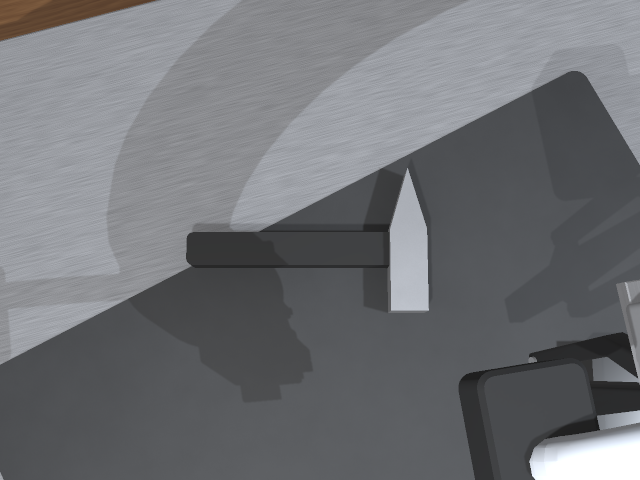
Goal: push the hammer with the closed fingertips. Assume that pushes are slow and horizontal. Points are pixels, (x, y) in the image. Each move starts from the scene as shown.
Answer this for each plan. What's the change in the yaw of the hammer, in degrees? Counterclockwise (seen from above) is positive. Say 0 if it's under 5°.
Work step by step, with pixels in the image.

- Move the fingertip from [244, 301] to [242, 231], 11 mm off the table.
Center of mass: [396, 254]
Looking along the push, its line passes 111 mm left of the center of mass.
Pushing on the left turns it clockwise.
Answer: -17

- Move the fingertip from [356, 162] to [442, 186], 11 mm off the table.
Center of mass: [396, 254]
Looking along the push, its line passes 58 mm left of the center of mass.
Pushing on the left turns it clockwise.
Answer: -32

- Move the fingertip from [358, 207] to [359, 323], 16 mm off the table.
Center of mass: [396, 254]
Looking along the push, its line passes 27 mm right of the center of mass.
Pushing on the right turns it counterclockwise.
Answer: 66

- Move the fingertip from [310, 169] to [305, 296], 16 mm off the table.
Center of mass: [396, 254]
Looking along the push, its line passes 65 mm right of the center of mass.
Pushing on the right turns it counterclockwise.
Answer: 38

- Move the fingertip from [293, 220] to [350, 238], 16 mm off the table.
Center of mass: [396, 254]
The line of the push goes through the center of mass.
The fingertip meets that side 72° from head-on, so it slides along it, and the force ends up right of the center of mass.
That turns it counterclockwise.
Answer: 12
